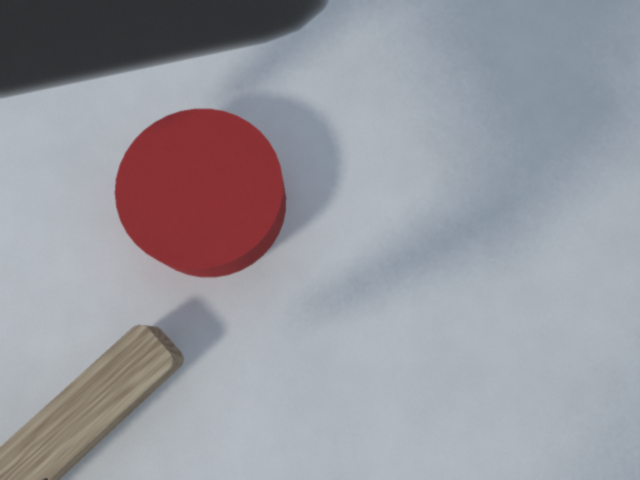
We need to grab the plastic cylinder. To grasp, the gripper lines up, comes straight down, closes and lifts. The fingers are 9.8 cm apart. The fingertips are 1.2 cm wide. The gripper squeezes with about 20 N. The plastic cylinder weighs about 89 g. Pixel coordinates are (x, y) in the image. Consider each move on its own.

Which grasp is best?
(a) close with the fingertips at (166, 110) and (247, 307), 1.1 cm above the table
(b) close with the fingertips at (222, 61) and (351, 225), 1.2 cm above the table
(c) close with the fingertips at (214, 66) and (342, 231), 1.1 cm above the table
(a)
